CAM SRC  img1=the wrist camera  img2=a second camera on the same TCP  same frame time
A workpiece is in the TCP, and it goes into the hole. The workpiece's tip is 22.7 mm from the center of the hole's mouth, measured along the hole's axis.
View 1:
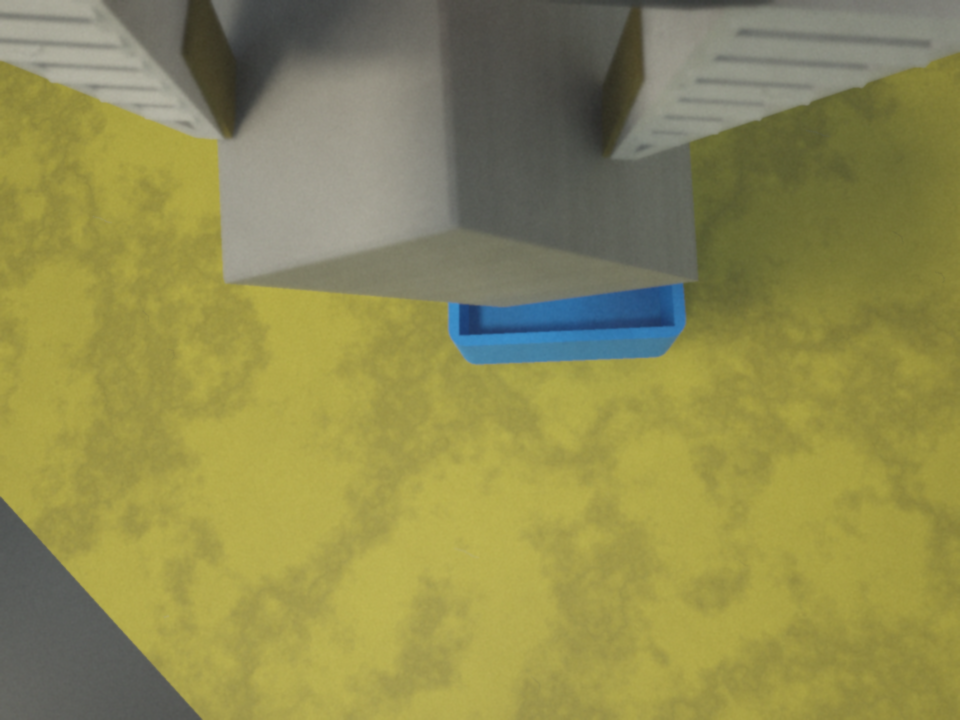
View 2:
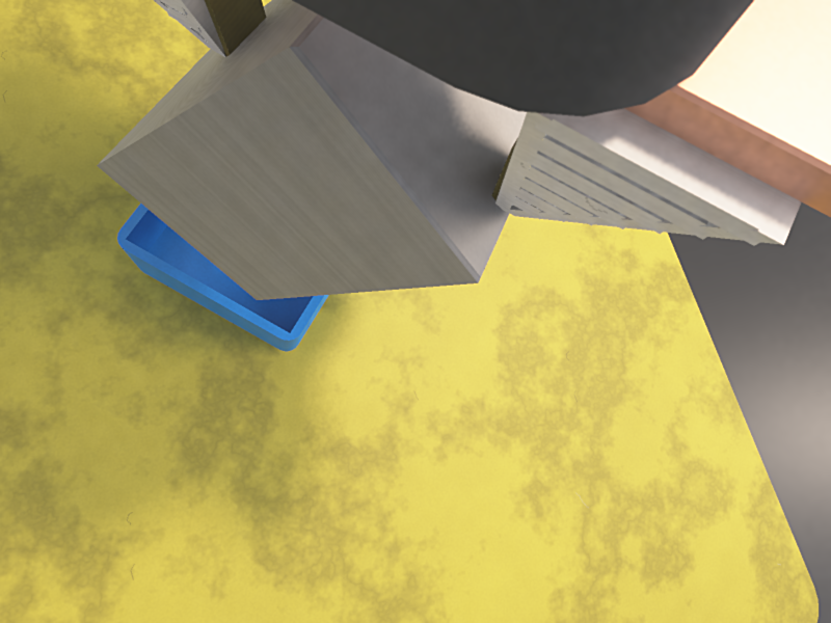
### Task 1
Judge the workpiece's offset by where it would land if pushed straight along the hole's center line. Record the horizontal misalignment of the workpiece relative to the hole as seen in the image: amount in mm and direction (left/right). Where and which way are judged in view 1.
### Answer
6 mm right
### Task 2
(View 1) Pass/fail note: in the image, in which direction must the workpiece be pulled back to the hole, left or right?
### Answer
Left
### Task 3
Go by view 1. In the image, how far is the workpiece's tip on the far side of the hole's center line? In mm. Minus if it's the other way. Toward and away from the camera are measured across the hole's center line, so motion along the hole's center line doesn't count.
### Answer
1
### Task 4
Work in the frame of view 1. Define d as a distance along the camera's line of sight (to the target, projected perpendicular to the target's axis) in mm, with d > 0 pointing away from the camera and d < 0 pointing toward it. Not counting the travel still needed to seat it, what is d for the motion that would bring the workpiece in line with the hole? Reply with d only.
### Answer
-1
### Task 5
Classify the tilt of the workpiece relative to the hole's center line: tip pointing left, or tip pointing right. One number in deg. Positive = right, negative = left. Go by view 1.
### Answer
31
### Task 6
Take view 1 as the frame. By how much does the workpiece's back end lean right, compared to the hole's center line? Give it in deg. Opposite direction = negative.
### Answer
-31
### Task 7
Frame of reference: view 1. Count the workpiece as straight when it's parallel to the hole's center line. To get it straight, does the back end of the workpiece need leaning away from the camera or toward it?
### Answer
Away from the camera
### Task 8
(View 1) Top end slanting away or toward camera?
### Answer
toward
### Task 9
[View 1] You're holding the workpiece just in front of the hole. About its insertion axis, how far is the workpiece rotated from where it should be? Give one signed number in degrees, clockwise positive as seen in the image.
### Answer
+2°
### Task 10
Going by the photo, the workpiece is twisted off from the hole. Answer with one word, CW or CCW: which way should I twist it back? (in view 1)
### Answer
CCW
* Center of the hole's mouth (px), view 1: [560, 230]
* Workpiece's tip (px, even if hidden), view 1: [586, 187]
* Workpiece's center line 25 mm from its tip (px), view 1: [521, 163]
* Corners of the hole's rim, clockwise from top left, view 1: [456, 142], [659, 127], [674, 326], [459, 335]
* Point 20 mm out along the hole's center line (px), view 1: [560, 195]
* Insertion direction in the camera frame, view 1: [0.11, 0.20, 0.97]
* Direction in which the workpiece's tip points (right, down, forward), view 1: [0.62, -0.01, 0.79]
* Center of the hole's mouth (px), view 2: [259, 214]
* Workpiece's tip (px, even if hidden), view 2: [237, 172]
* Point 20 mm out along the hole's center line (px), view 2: [257, 187]
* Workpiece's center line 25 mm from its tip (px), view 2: [292, 150]
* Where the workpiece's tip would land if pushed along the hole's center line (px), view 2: [242, 205]
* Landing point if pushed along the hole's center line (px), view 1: [583, 227]
